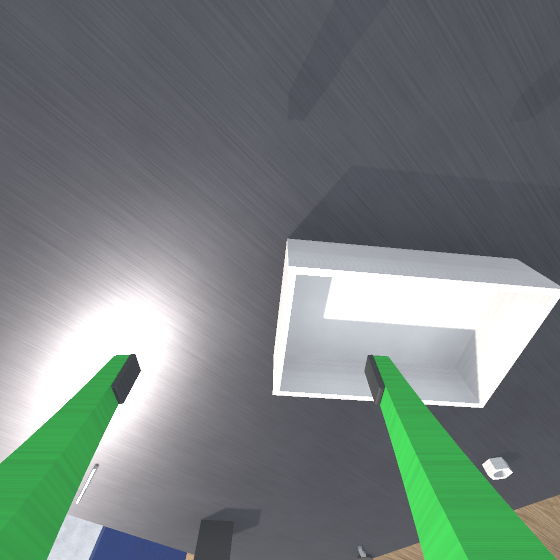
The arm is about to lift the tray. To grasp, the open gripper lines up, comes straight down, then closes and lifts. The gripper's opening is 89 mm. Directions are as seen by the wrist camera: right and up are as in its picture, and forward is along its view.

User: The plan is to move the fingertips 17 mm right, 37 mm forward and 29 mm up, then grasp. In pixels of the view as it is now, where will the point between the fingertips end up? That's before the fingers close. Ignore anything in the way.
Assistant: (291, 286)

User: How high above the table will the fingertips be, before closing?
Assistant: 26 mm

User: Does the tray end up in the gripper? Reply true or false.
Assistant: true

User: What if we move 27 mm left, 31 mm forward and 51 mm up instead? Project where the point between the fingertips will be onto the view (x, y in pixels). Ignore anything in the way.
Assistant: (204, 242)

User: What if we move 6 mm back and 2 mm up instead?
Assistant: (251, 360)

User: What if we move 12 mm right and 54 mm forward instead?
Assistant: (282, 335)

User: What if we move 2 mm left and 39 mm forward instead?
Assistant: (255, 341)
